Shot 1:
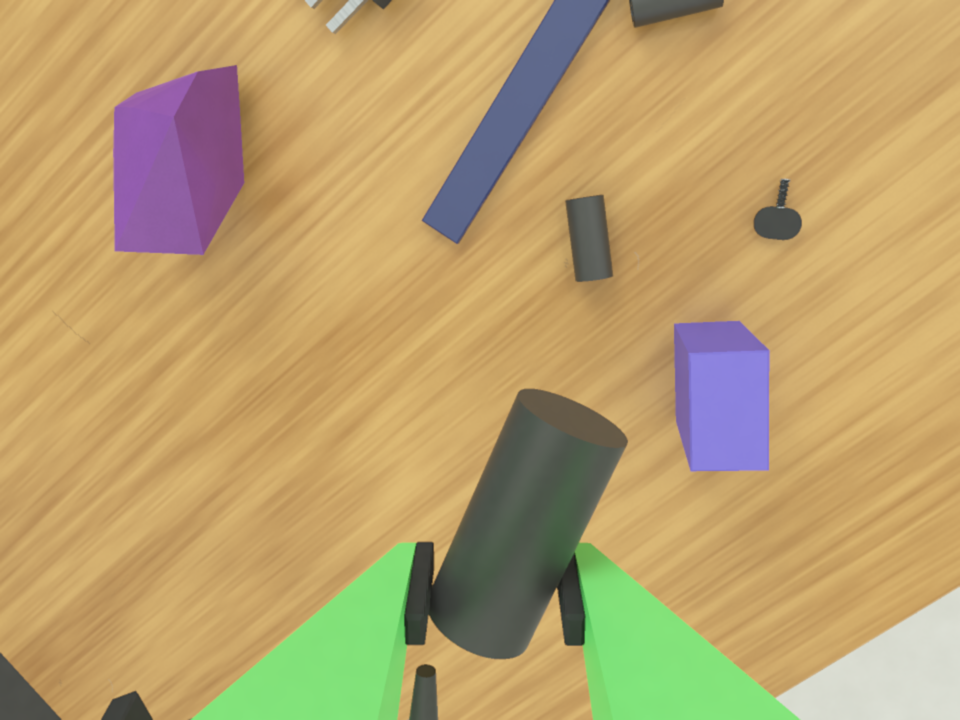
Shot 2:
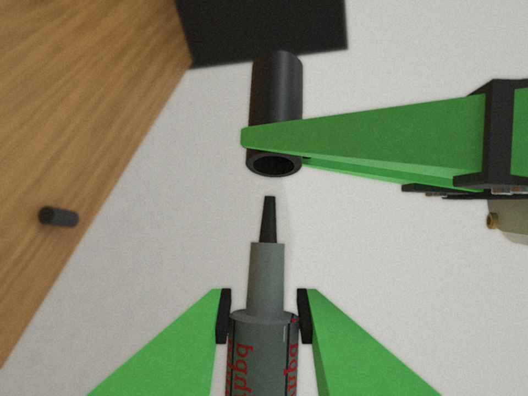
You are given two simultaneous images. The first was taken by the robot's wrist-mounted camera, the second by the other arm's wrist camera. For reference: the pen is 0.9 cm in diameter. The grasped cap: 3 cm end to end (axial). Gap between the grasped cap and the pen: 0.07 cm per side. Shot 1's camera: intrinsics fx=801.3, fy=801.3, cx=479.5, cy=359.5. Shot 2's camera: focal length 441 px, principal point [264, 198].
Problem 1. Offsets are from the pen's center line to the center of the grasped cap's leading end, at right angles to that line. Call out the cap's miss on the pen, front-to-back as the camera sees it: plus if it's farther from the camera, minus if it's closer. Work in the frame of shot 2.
+6 mm

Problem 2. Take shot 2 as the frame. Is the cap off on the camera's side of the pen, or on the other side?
the other side

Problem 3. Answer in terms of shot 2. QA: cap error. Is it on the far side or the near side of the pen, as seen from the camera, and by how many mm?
Far side, 6 mm

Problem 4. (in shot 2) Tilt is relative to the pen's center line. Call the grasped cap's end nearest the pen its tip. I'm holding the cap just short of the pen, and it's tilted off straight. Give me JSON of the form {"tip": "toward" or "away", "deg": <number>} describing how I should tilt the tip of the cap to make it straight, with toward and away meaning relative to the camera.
{"tip": "away", "deg": 18.7}

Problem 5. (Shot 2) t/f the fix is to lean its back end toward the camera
true
